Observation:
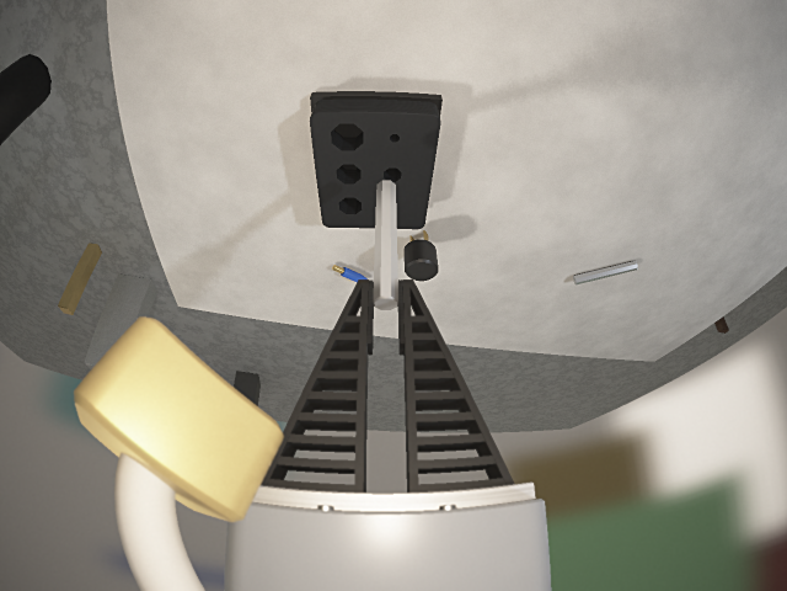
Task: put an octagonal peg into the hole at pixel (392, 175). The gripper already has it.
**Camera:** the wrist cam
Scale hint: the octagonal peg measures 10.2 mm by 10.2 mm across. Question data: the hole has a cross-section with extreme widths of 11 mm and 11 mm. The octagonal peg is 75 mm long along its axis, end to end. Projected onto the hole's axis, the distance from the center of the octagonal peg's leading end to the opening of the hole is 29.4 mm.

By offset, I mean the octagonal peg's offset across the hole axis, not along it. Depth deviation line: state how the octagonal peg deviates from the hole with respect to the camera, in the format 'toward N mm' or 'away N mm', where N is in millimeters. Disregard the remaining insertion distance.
toward 13.8 mm

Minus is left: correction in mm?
3.6 mm

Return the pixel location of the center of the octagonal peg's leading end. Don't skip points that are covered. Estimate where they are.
(386, 187)

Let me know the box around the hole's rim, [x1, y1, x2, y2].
[383, 167, 401, 181]

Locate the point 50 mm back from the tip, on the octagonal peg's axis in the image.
(385, 257)

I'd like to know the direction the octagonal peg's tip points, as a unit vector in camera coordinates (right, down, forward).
[-0.01, -0.83, 0.56]

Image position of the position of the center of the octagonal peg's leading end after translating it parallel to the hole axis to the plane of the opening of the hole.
(386, 157)
